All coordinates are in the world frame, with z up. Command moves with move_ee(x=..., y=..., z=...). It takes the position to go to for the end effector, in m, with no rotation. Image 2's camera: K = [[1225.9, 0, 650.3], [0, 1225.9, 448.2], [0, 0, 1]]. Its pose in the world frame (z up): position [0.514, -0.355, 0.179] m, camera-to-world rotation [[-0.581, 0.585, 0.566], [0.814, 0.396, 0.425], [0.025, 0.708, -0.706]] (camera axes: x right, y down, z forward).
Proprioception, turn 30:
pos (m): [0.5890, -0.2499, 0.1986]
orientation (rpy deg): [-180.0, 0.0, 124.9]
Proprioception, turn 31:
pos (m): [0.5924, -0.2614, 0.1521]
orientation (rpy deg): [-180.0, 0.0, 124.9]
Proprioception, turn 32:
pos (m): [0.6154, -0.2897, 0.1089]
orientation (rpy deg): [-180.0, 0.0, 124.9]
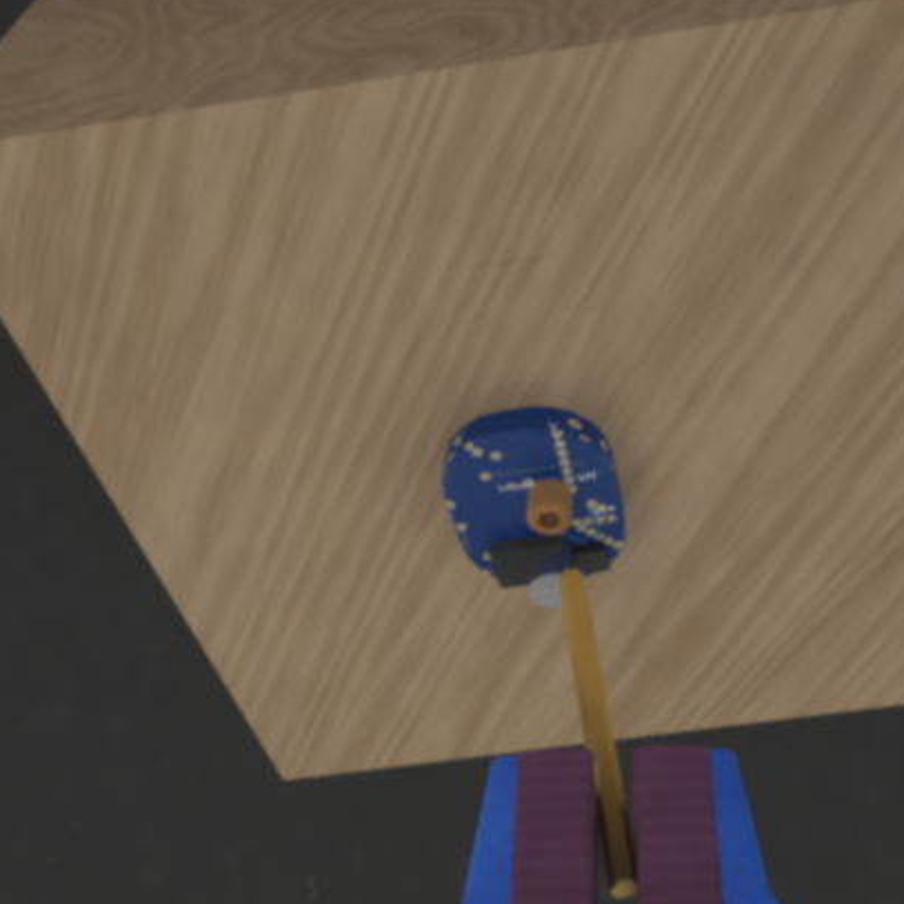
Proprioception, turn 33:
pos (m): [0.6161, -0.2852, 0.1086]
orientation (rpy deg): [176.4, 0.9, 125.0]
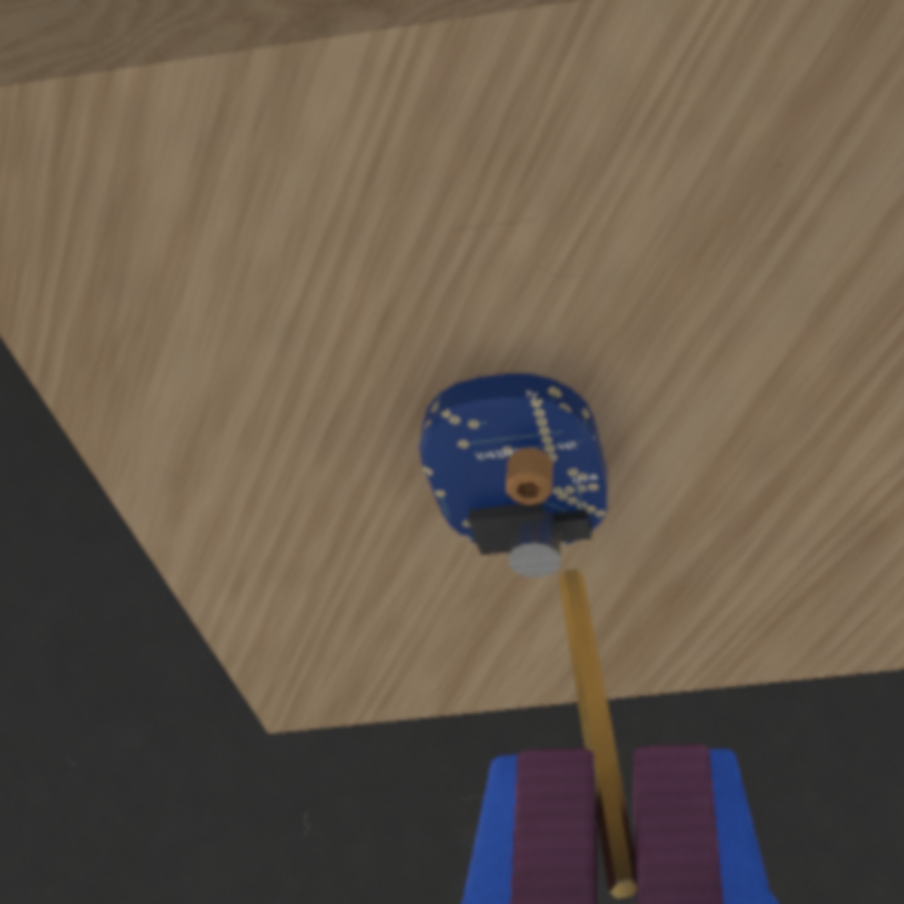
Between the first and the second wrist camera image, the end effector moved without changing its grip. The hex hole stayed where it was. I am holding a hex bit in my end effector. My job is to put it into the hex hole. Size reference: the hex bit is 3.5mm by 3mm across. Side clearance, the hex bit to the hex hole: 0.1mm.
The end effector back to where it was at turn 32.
move_ee(x=0.6154, y=-0.2897, z=0.1089)

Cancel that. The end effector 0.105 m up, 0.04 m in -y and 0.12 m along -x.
move_ee(x=0.4961, y=-0.3252, z=0.2136)
